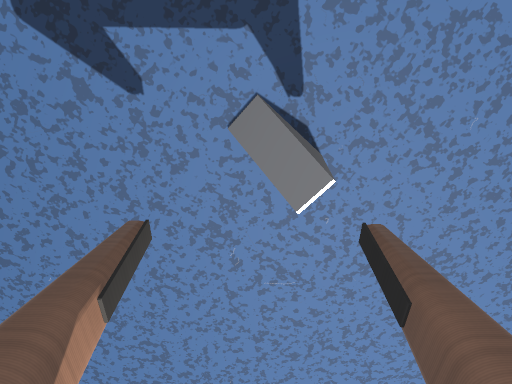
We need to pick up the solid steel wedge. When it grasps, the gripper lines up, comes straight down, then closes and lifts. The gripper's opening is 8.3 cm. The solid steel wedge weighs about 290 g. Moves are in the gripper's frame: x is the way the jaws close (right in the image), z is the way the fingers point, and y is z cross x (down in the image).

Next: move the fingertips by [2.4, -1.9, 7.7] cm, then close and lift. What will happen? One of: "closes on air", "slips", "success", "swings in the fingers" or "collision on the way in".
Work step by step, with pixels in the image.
Open fingertips: [226, 130] and [367, 132]
Their height above the table: 1.5 cm
Way in: clear.
The fingers overlap it by 1.2 cm from their tips.
They meet a corner or a slope.
That's too steep for friction to hold.
Answer: slips
